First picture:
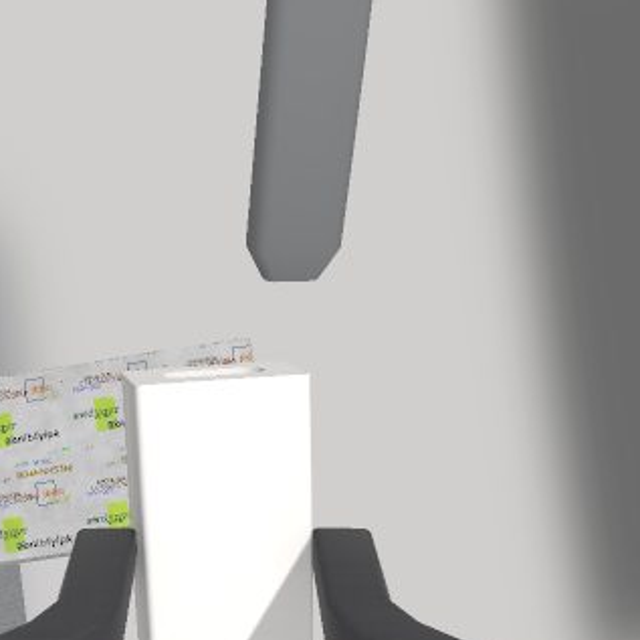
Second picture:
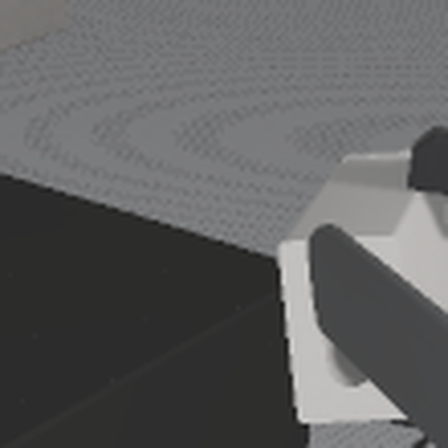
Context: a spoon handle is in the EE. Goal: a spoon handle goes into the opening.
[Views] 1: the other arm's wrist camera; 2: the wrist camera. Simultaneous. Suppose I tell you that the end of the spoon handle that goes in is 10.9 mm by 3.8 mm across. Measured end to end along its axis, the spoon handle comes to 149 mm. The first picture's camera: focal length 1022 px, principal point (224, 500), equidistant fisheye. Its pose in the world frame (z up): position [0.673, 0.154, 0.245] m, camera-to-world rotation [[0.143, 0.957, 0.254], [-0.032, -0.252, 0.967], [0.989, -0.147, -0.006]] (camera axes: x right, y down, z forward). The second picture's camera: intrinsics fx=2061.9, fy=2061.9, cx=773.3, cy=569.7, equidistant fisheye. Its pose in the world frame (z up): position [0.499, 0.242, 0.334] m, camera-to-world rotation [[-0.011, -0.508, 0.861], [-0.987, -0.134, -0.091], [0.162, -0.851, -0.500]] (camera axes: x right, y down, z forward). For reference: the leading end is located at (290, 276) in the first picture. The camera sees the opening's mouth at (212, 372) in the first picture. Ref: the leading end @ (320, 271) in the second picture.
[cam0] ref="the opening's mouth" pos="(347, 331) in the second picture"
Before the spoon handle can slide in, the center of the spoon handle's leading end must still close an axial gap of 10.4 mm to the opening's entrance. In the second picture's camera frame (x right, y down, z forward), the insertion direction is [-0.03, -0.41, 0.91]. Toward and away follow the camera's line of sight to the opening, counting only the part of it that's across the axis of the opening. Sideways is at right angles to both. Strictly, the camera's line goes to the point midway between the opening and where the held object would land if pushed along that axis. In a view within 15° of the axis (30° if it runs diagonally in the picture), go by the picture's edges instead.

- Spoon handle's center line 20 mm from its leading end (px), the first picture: (308, 109)
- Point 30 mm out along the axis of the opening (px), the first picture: (203, 106)
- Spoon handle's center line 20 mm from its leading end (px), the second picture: (378, 322)
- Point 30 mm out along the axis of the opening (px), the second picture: (293, 435)
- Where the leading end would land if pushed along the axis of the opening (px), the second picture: (338, 242)
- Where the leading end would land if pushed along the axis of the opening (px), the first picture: (292, 367)
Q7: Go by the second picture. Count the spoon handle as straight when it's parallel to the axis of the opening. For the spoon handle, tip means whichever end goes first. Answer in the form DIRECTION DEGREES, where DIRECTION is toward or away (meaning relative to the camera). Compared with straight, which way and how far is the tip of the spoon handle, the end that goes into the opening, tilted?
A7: away 15
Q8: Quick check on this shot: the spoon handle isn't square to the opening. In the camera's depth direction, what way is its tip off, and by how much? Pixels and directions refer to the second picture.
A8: Away from the camera, 15°
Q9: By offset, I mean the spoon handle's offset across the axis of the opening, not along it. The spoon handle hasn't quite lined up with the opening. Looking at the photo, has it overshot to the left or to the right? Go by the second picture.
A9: It has overshot to the left.
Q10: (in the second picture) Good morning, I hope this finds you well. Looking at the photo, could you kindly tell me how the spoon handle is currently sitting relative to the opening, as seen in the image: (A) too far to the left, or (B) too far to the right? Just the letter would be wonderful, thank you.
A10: A
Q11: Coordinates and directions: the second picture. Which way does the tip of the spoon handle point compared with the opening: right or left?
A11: Left
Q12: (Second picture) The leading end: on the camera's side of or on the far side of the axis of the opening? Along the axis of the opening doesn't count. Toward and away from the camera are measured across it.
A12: Camera's side
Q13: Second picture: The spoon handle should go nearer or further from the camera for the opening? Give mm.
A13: Further, 8 mm.
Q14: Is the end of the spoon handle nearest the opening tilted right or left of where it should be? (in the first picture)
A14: left
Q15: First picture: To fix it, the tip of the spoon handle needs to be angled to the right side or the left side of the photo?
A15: It needs to be angled to the right side.
